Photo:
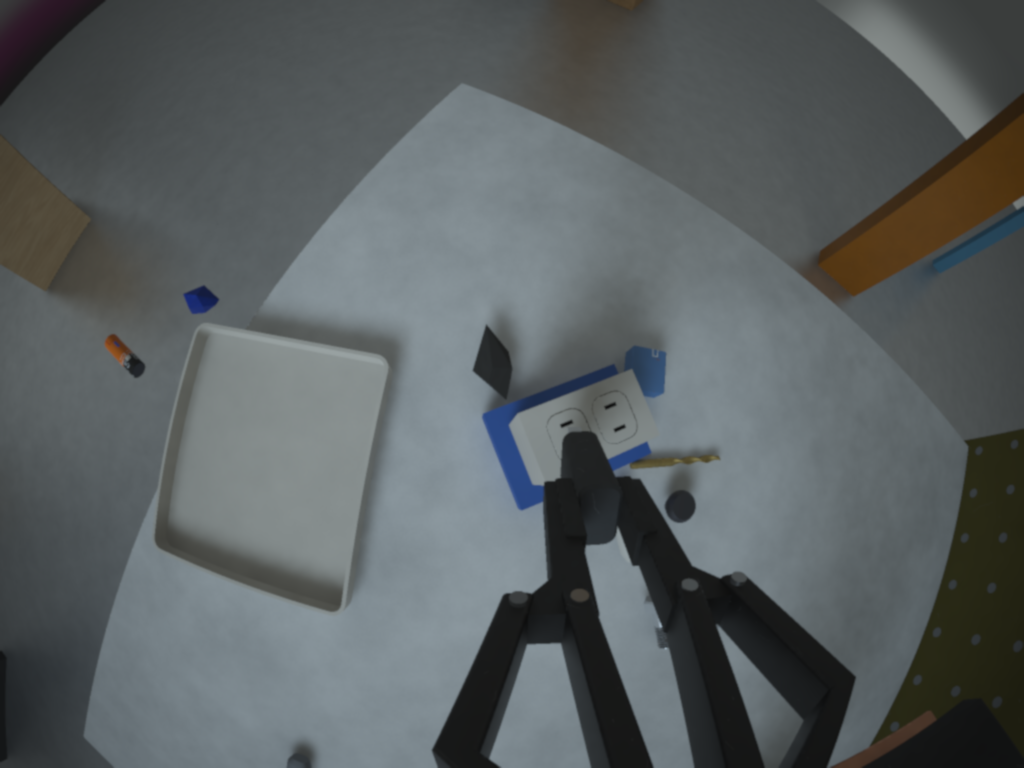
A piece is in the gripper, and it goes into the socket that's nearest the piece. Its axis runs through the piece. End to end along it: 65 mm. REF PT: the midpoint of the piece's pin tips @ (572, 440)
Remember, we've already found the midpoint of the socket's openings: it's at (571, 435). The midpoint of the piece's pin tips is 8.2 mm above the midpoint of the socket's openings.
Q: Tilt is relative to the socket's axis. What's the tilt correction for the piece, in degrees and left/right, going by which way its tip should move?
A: 4° left

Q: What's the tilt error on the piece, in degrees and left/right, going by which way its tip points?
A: 4° right

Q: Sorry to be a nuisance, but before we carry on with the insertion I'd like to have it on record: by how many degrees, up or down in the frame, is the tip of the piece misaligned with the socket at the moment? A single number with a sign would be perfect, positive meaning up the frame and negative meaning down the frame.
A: +31°

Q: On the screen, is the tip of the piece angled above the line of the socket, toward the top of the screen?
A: Yes

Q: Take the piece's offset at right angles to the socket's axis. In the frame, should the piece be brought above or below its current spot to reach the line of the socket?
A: Above

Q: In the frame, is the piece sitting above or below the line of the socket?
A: Below

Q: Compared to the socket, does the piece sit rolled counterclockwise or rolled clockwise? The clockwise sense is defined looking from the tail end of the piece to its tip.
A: clockwise

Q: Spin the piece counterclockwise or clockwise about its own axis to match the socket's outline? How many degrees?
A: counterclockwise, 20°

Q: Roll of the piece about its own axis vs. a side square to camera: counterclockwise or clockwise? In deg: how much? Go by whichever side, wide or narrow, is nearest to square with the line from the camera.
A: clockwise, 20°

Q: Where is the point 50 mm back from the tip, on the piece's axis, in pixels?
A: (591, 495)

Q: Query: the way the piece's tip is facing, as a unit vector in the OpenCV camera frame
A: [-0.01, -0.31, 0.95]

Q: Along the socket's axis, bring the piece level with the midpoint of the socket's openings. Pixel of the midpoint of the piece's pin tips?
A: (569, 441)

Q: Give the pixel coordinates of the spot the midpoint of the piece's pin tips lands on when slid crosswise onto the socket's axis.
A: (575, 433)
